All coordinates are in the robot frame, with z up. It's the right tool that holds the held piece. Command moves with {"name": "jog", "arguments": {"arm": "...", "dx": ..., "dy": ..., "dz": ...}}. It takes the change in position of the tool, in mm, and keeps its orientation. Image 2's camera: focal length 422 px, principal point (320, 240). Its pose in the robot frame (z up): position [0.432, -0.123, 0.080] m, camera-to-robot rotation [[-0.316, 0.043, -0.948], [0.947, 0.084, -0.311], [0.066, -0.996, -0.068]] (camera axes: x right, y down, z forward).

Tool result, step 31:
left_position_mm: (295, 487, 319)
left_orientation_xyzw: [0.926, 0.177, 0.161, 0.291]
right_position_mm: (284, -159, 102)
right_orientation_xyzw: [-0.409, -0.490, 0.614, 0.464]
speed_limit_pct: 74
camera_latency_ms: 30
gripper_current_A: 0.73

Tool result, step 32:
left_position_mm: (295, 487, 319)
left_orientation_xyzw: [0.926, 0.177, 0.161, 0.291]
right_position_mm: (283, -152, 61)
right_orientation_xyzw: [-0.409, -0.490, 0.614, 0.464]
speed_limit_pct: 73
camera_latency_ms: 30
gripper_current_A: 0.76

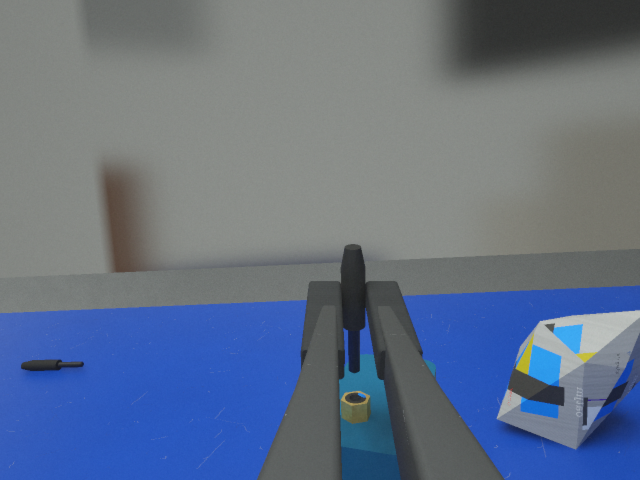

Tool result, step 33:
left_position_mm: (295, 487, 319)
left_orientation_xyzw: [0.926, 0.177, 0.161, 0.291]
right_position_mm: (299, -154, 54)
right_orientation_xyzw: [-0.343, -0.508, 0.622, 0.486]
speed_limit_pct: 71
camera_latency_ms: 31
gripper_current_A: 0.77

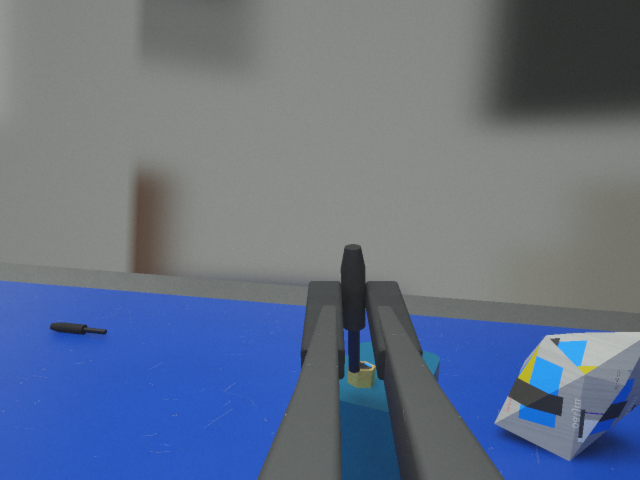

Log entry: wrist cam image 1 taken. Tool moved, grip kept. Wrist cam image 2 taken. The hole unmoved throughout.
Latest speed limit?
71%
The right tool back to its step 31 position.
{"name": "jog", "arguments": {"arm": "right", "dx": -15, "dy": -5, "dz": 48}}
